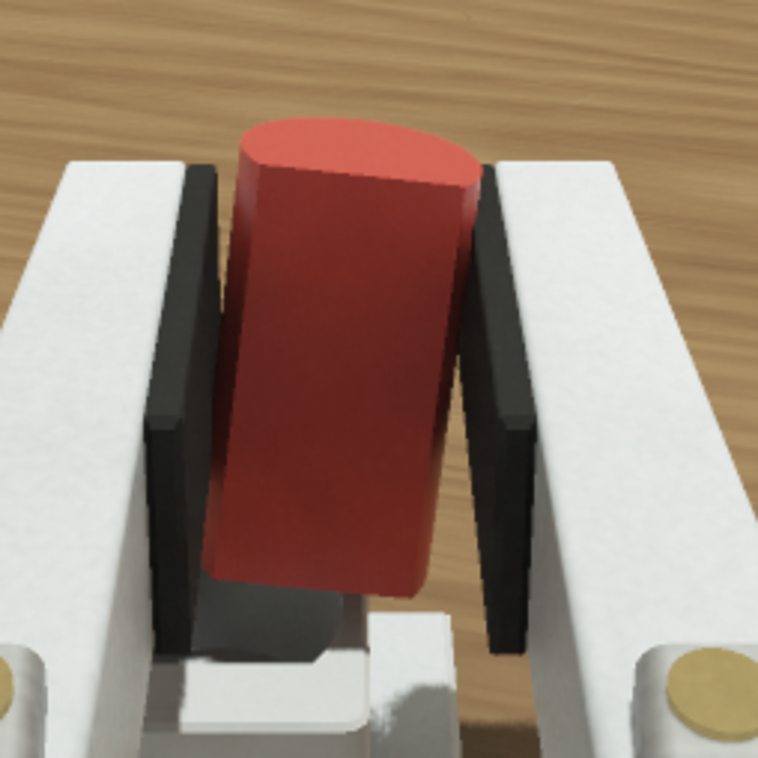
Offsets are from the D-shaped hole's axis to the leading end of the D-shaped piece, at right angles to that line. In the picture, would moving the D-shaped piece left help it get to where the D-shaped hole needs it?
Yes
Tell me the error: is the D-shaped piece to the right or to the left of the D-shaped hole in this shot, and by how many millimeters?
To the right, 7 millimeters
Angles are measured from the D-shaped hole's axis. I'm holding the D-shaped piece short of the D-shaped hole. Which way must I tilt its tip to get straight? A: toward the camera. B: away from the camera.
B
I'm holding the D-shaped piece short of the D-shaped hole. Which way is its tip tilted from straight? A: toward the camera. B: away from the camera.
A
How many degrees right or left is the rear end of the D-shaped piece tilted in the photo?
7° right.
